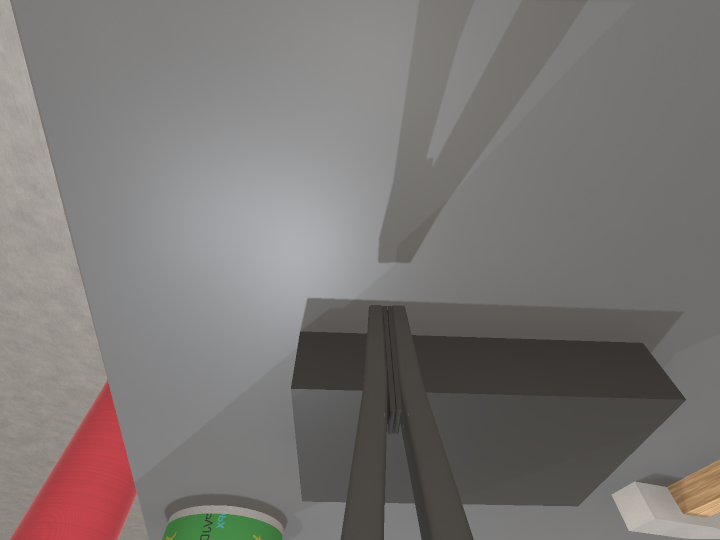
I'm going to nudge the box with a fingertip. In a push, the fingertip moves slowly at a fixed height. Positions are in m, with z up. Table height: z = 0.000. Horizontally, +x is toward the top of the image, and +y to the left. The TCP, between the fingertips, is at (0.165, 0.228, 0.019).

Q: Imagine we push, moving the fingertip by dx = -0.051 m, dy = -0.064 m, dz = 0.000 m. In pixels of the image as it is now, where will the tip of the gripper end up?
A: (537, 406)

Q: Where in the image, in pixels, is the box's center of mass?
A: (456, 429)

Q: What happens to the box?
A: It slides, and turns clockwise by about 20° (seen from above).

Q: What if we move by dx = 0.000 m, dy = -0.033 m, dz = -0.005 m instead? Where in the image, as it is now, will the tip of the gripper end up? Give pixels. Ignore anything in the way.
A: (484, 306)

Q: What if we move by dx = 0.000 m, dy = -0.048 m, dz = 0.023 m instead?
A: (565, 376)
